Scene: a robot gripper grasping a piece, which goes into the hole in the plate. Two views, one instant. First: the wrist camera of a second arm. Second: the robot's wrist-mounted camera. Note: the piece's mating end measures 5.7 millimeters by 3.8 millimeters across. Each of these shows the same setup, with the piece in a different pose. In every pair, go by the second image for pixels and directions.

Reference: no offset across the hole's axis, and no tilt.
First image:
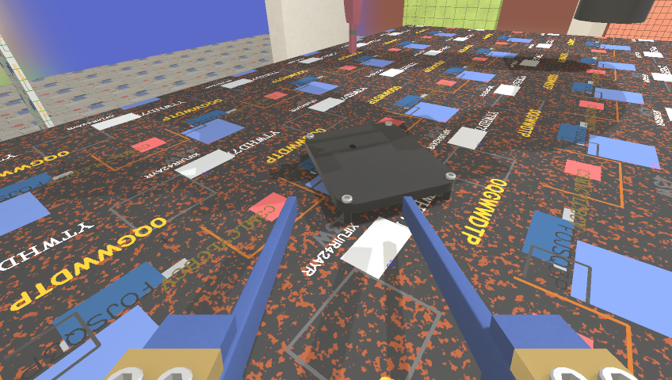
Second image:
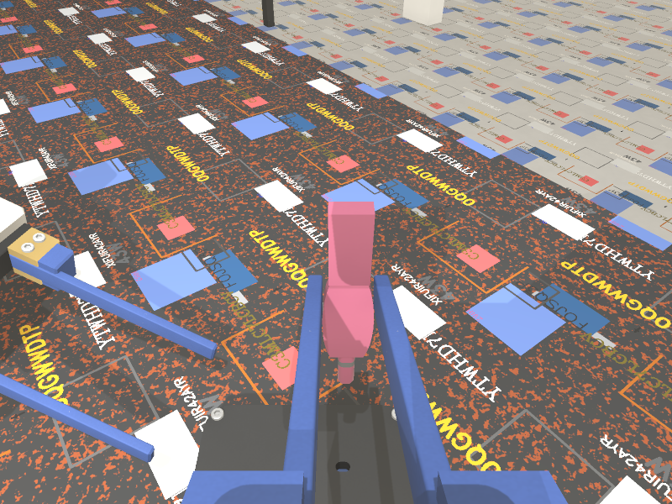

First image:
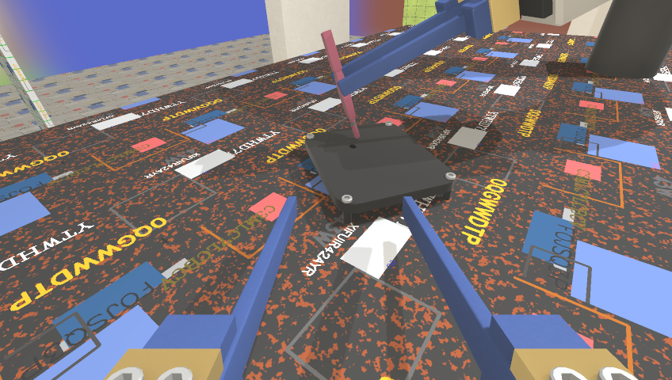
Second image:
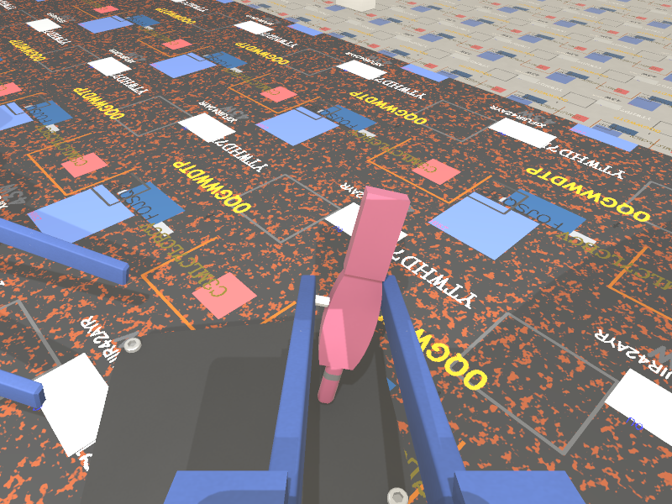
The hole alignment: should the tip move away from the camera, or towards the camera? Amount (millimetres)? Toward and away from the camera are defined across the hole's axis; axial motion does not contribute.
away, 6.9 mm
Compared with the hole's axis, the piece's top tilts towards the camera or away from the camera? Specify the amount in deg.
away, 13°
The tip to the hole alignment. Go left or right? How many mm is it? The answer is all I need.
left, 9.6 mm
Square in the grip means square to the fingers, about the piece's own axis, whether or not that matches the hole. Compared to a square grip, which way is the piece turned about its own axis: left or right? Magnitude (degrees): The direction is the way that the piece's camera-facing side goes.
right, 2°
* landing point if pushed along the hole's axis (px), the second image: (324, 403)

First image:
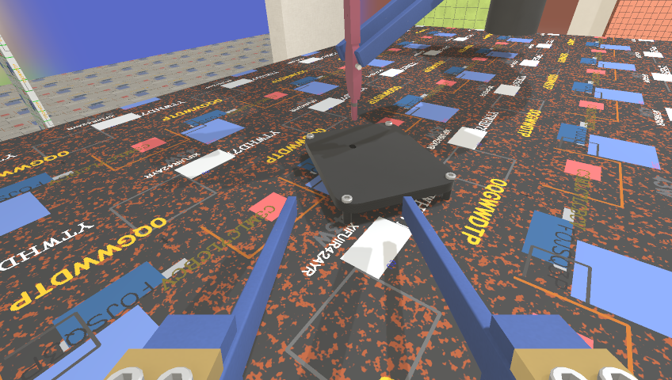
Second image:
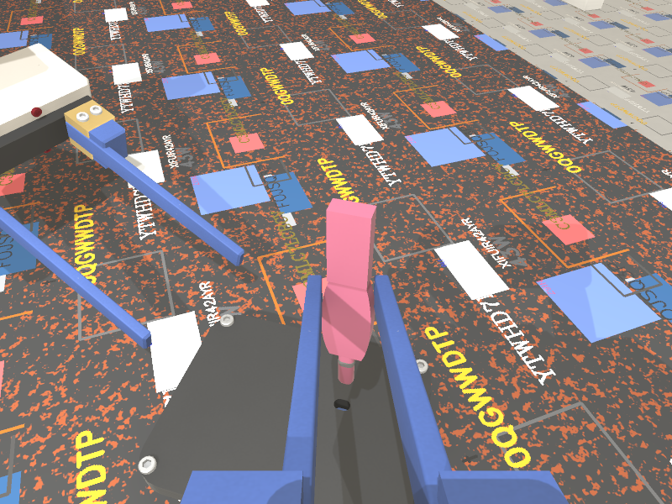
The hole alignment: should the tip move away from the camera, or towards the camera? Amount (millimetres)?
away, 2.0 mm
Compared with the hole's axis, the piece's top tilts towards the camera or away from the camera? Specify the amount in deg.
away, 2°
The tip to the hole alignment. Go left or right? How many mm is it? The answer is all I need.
left, 0.9 mm
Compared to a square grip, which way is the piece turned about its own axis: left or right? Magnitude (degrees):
left, 17°
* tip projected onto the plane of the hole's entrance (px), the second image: (344, 409)

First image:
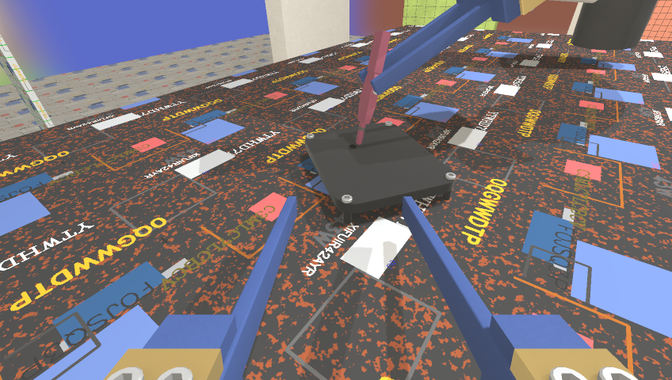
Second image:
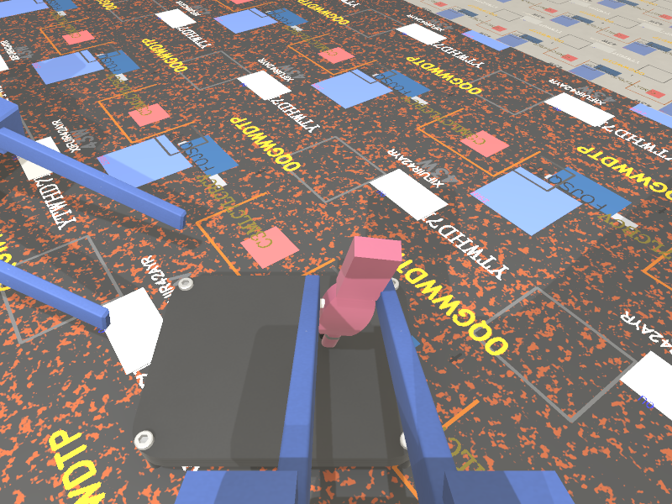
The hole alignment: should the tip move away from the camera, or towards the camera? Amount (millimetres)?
away, 4.6 mm
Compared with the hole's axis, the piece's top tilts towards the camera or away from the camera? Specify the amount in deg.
towards, 17°
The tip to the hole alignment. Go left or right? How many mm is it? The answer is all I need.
left, 0.1 mm
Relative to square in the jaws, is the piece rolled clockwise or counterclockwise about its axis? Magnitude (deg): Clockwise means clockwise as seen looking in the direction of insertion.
clockwise, 1°
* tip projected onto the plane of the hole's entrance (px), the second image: (328, 345)

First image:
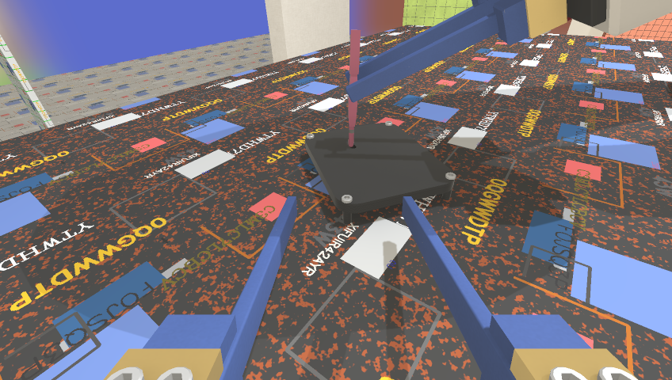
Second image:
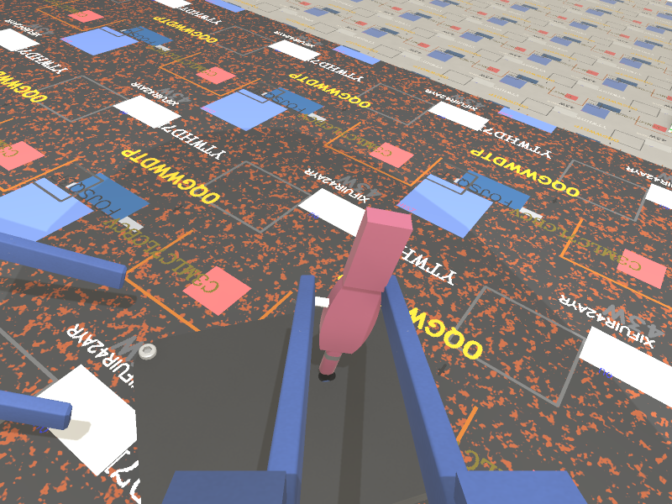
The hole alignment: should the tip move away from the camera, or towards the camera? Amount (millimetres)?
towards, 1.3 mm
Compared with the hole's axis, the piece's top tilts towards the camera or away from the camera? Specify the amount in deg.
towards, 2°
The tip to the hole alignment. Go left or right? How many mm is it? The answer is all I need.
right, 0.7 mm
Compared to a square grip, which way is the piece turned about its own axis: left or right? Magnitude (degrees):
left, 1°
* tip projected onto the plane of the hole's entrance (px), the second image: (325, 372)
